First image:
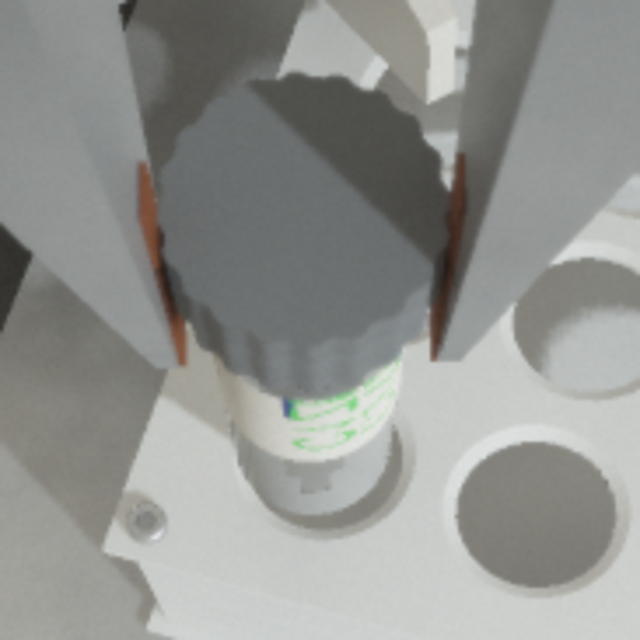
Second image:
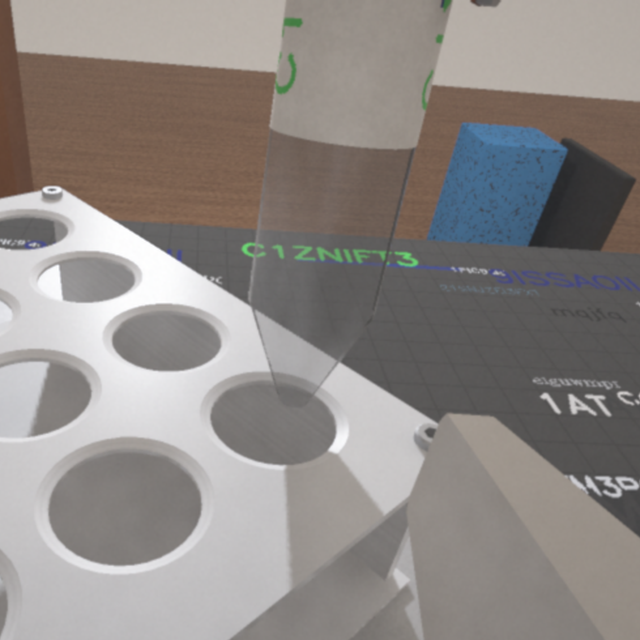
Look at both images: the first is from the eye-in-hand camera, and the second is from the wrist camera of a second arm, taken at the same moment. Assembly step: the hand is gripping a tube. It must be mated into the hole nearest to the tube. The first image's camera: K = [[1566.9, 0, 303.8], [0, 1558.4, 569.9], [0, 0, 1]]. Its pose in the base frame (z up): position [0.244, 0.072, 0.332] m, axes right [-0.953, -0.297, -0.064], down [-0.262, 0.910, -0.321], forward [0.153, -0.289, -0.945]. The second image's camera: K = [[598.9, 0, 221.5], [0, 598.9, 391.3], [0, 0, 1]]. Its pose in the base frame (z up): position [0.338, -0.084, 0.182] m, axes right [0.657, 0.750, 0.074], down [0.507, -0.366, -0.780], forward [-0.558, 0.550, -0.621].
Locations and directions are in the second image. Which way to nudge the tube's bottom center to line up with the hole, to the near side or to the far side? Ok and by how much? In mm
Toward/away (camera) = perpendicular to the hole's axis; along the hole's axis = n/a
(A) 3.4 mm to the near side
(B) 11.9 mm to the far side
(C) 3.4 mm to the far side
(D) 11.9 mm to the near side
A
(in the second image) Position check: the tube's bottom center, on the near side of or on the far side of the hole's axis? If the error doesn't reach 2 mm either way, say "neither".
far side
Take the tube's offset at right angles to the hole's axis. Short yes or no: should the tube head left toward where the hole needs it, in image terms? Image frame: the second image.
Yes
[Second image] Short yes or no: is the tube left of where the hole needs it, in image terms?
No
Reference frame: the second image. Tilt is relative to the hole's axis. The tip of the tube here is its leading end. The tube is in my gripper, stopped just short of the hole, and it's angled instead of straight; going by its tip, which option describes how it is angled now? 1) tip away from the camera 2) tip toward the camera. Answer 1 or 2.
2
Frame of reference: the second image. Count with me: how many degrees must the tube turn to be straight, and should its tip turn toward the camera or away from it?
8 degrees, away from the camera.
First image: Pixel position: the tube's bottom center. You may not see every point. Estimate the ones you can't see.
[313, 475]
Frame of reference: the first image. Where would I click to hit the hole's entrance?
[324, 454]
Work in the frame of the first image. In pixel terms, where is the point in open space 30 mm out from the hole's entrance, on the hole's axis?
[313, 369]
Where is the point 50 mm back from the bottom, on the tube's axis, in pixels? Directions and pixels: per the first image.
[309, 368]
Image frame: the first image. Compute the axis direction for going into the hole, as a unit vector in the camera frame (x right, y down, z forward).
[0.06, 0.32, 0.94]
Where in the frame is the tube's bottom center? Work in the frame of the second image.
[293, 399]
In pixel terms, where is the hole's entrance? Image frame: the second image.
[274, 415]
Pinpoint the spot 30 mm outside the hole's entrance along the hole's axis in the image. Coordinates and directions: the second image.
[298, 273]
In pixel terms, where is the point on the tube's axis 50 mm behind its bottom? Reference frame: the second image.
[345, 116]
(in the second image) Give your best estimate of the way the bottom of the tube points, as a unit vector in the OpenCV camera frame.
[-0.10, 0.85, 0.51]
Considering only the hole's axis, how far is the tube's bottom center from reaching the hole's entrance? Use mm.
1.9 mm
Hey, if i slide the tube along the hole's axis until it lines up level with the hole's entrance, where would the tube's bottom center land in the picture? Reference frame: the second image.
[291, 407]
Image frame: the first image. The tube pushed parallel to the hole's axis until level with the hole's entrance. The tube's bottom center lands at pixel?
[314, 480]
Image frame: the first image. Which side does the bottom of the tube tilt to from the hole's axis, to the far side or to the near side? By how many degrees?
far side, 7°
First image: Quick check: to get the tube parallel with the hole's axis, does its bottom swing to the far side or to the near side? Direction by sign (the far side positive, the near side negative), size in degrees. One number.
-7
